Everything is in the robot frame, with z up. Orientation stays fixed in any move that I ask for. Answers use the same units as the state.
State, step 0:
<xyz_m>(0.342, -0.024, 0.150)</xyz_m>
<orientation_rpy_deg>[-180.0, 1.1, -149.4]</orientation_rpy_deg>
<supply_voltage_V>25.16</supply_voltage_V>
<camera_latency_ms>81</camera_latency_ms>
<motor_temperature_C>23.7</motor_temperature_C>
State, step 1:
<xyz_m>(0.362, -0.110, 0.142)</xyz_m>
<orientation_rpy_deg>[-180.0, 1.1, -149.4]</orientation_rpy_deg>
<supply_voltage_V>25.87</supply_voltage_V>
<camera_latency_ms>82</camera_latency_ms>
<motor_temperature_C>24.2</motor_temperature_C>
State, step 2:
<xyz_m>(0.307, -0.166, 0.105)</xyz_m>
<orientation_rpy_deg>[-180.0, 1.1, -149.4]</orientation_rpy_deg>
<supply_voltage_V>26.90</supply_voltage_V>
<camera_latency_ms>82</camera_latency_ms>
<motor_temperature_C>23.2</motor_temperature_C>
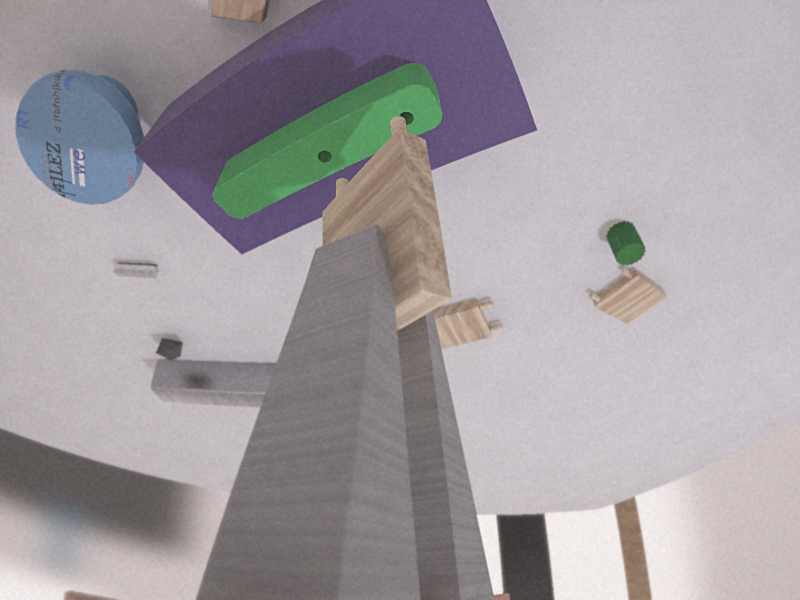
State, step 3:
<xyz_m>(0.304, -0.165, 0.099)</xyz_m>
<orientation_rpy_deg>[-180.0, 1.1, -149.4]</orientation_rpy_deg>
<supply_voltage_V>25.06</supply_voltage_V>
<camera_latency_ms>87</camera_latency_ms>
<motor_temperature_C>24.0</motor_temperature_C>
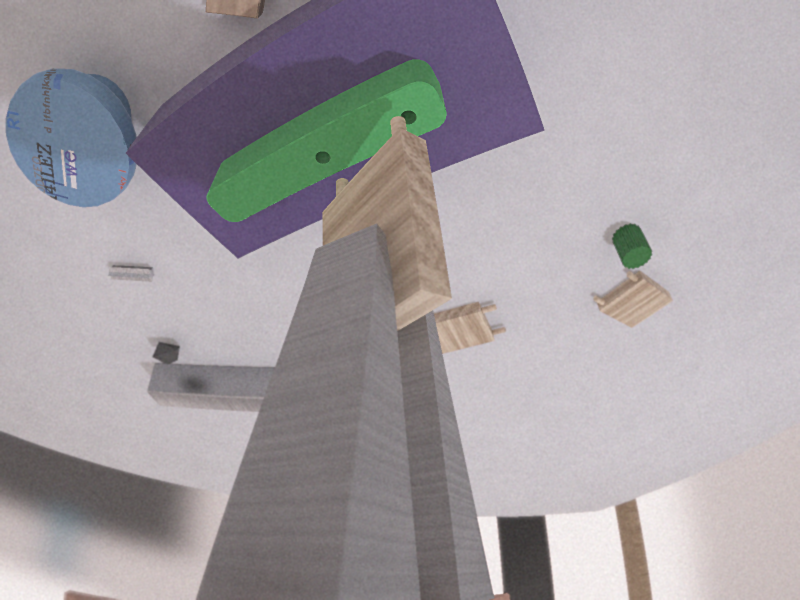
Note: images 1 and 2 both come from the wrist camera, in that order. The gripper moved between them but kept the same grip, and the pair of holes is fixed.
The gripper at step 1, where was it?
(0.362, -0.110, 0.142)
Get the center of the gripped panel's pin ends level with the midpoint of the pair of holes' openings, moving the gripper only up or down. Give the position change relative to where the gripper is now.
(0.000, 0.000, -0.005)
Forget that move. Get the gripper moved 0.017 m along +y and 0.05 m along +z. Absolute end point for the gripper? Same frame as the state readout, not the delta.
(0.304, -0.148, 0.149)
